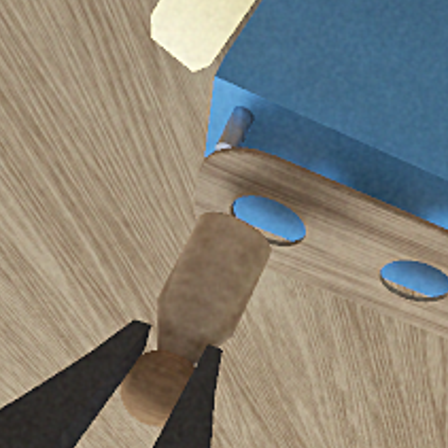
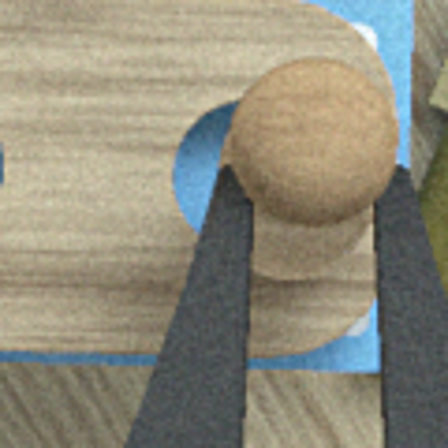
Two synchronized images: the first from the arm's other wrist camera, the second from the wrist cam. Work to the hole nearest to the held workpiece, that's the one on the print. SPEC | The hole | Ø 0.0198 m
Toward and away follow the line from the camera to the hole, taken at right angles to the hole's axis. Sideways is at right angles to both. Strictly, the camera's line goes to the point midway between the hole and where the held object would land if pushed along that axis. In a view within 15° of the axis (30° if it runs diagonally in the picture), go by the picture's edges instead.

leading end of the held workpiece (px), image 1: (236, 234)
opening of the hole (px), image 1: (268, 222)
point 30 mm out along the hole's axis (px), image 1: (227, 325)
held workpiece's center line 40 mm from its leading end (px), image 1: (161, 388)
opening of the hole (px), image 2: (249, 175)
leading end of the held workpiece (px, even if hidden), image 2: (292, 206)
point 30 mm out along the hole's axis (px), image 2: (238, 157)
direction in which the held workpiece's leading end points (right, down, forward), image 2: [-0.07, 0.14, 0.99]
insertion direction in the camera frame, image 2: [0.00, 0.04, 1.00]
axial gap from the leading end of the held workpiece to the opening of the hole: 9.2 mm
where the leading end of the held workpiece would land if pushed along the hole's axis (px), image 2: (293, 209)
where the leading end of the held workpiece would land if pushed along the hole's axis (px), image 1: (248, 204)
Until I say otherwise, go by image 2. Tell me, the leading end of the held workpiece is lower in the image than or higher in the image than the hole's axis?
lower
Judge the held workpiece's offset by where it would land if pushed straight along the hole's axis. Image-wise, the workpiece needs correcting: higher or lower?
Higher
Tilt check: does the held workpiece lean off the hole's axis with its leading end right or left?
left
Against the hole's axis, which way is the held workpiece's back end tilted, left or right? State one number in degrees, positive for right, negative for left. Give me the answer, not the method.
4
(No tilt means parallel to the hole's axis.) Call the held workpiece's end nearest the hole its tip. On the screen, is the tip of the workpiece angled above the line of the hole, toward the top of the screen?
No
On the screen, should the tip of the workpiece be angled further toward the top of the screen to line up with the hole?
Yes
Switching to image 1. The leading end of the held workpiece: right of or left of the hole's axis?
left
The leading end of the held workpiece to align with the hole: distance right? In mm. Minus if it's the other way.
5.9
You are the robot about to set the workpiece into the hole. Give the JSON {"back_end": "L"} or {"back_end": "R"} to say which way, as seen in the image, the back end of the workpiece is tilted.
{"back_end": "L"}
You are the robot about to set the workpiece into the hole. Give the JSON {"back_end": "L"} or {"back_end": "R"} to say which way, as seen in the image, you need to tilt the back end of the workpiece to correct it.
{"back_end": "R"}
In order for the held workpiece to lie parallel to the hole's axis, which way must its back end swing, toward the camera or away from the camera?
toward
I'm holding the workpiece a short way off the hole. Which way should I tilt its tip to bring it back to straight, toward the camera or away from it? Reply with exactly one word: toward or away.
away
